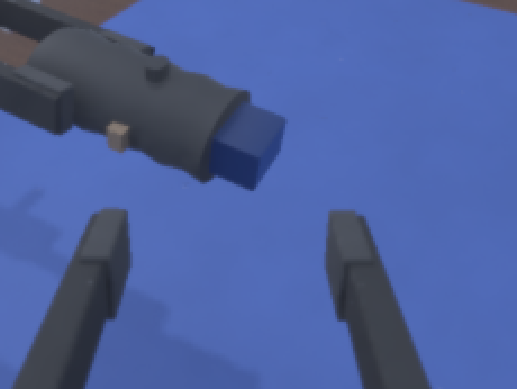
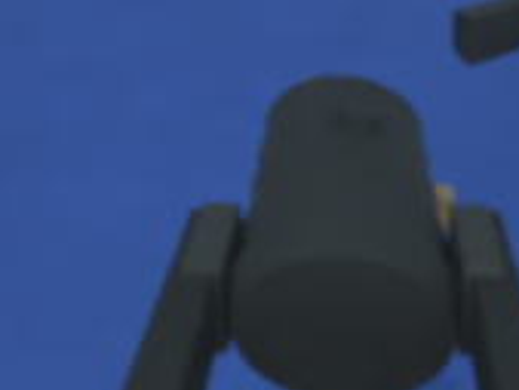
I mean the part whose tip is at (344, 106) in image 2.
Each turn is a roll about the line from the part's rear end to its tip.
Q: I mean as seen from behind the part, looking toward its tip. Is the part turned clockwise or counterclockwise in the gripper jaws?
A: Clockwise
